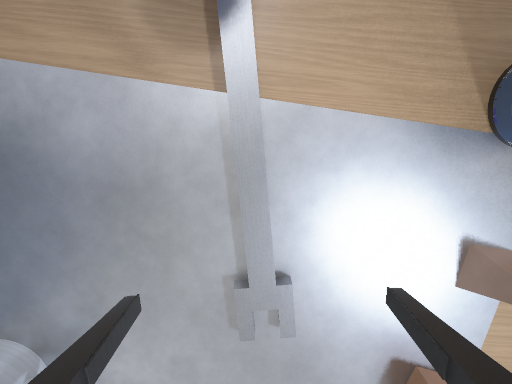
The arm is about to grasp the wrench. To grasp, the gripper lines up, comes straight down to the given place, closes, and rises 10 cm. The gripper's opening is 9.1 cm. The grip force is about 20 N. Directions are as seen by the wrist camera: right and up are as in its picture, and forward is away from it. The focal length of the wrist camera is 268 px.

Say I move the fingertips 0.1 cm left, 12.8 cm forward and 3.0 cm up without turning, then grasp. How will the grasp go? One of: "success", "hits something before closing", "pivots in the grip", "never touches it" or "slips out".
success
